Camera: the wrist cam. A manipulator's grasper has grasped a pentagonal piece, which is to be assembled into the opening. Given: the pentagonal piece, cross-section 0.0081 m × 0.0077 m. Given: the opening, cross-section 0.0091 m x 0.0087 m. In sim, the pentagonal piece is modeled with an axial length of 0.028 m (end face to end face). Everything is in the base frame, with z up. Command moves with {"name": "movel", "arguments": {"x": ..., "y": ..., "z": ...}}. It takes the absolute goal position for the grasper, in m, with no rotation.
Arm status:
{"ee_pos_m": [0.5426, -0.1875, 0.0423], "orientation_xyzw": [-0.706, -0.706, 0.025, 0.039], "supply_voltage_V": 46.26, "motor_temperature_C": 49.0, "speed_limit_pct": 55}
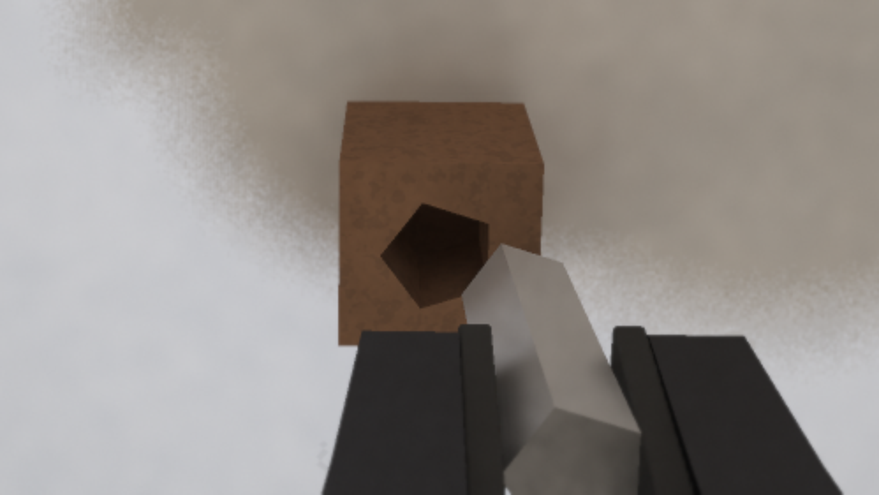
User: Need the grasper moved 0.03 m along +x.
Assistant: {"name": "movel", "arguments": {"x": 0.5726, "y": -0.1875, "z": 0.0423}}
